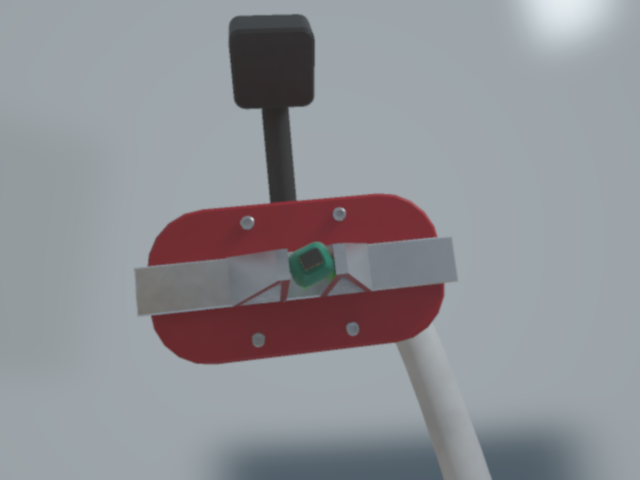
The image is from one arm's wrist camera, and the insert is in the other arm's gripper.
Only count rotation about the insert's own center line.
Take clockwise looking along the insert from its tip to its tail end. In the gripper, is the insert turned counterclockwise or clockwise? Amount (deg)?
Counterclockwise, 20.5°

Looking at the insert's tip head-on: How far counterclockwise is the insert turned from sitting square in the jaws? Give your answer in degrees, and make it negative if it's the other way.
20.5

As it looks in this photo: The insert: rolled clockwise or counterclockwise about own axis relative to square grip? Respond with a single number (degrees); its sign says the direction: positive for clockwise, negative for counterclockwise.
-20.5

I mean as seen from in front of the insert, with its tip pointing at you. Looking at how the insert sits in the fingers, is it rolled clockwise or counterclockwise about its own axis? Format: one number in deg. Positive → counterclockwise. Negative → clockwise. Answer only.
20.5

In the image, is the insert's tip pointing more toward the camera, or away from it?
Toward
